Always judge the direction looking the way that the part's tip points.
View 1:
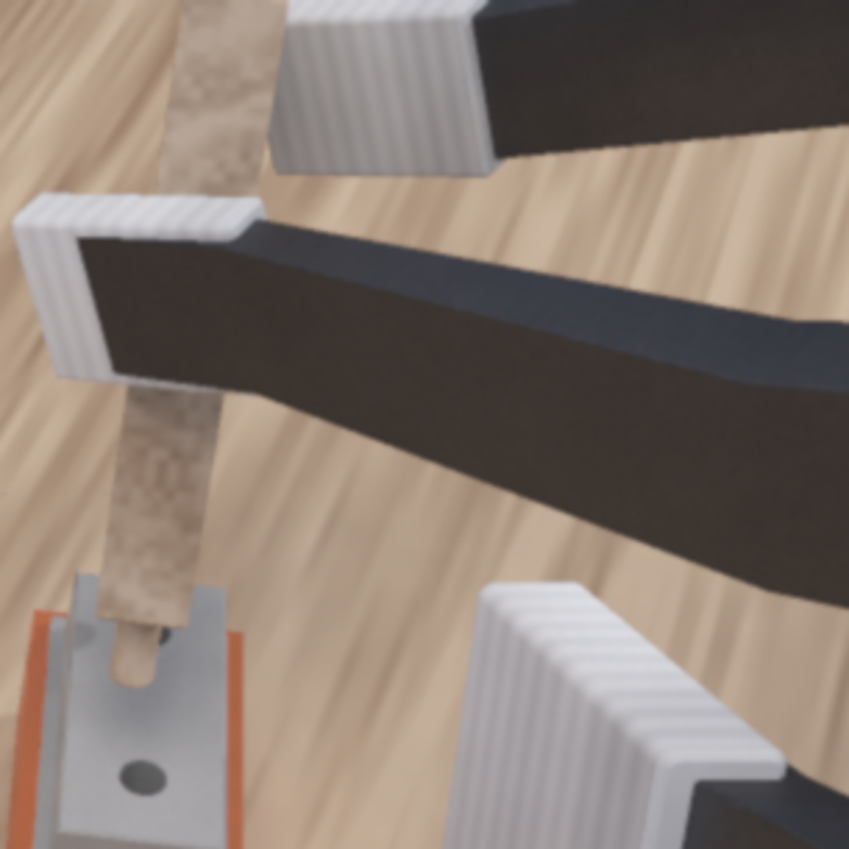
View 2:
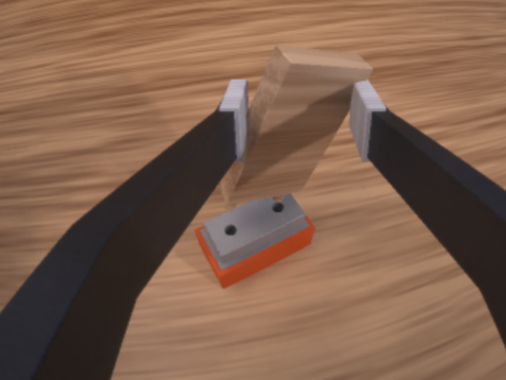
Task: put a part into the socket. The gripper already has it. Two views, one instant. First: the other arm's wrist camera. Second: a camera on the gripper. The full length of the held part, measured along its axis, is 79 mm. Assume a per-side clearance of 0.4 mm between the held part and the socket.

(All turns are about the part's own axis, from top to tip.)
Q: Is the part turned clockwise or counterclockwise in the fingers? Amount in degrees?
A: Counterclockwise, 30.6 degrees
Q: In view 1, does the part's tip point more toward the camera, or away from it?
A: Away
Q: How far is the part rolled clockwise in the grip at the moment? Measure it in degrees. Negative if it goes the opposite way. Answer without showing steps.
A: -30.6
